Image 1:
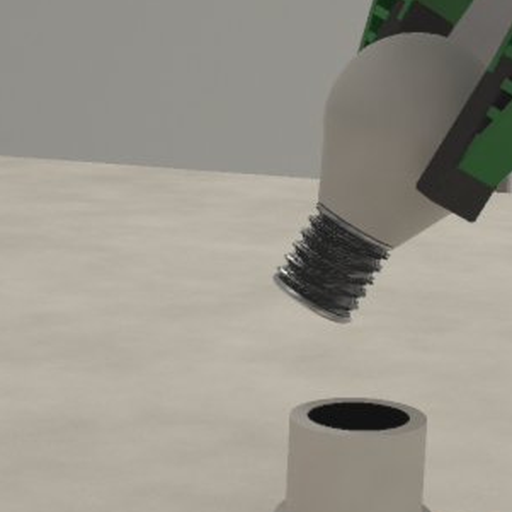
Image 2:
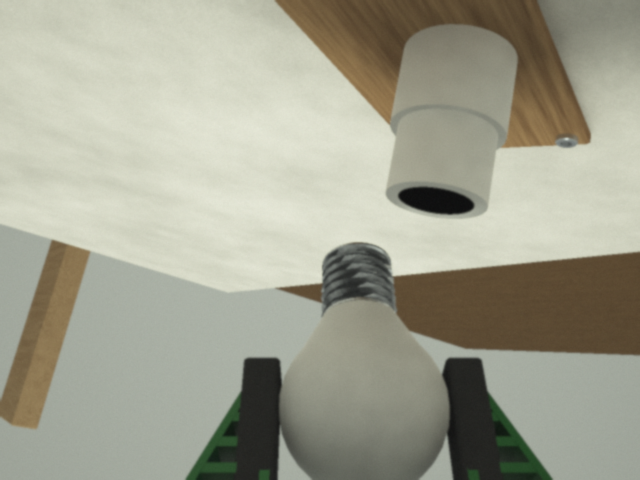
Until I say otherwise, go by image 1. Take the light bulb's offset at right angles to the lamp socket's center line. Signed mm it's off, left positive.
9.8 mm
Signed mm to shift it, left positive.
-9.8 mm
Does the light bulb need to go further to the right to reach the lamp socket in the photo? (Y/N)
Y
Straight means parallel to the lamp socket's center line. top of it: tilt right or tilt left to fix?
left
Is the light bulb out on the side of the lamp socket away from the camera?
Yes
